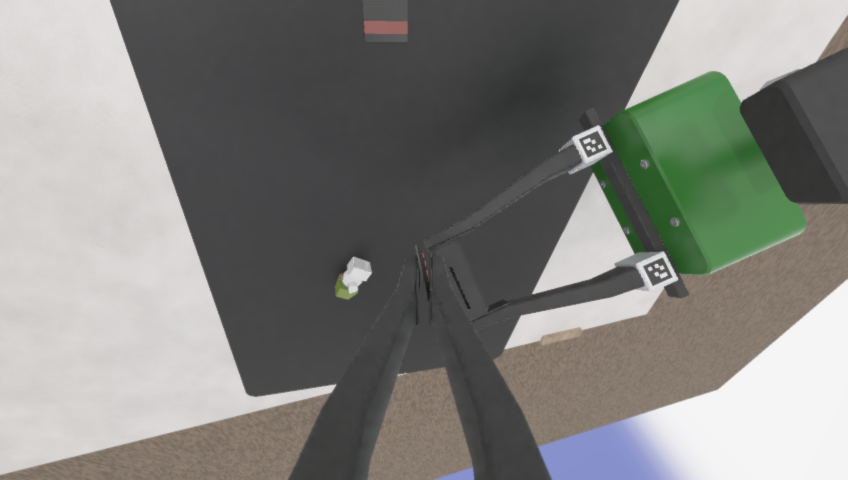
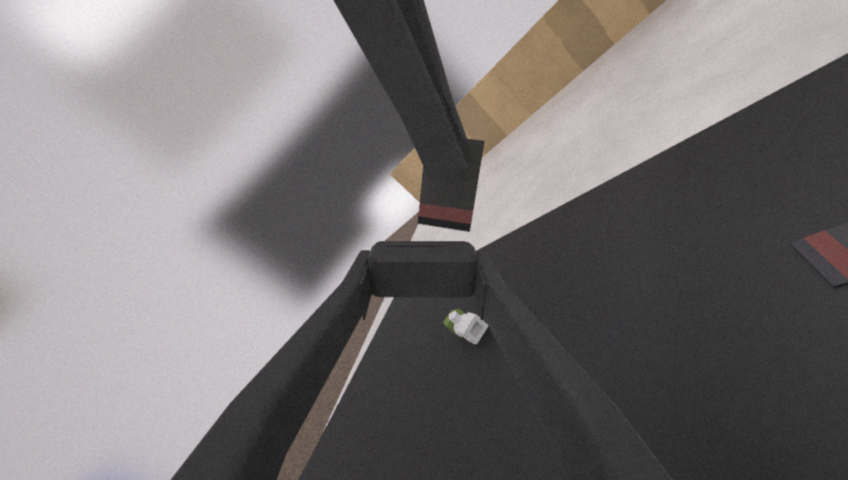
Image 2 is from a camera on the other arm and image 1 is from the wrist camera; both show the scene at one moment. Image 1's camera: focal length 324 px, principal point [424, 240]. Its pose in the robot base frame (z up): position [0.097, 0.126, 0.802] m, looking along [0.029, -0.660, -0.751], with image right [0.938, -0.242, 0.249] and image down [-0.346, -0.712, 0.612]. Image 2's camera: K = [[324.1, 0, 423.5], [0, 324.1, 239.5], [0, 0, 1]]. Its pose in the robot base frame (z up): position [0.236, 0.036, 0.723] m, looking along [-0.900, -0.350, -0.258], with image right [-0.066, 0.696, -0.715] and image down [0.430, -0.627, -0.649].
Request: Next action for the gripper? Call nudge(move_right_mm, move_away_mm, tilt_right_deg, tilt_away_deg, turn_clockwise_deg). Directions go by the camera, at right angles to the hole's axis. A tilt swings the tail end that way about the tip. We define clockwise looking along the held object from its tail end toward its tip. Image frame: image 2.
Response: nudge(-12.6, -13.7, -5, -3, -11)
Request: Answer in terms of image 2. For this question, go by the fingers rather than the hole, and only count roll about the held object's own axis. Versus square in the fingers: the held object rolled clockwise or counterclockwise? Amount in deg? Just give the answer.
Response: Counterclockwise, 14 deg
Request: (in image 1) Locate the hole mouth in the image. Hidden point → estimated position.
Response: [459, 287]
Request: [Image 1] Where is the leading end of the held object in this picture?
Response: [428, 276]
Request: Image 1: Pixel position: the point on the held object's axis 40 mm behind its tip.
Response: [421, 272]
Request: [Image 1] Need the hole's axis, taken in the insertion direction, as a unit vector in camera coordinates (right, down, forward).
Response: [0.00, 0.09, 1.00]
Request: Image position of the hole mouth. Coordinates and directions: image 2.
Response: [415, 245]
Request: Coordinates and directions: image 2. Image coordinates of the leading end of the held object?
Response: [443, 227]
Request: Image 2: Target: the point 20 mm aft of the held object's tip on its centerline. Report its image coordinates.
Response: [448, 185]
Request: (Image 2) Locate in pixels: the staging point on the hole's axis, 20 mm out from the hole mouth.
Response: [414, 201]
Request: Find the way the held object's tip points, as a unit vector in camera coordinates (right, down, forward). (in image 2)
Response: [-0.09, 0.92, 0.39]
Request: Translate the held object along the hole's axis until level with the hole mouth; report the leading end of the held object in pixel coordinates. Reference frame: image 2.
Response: [443, 233]
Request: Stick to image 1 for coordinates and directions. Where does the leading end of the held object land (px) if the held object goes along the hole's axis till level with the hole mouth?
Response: [428, 276]
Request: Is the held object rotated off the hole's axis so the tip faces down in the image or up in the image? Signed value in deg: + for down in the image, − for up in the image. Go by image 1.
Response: 4
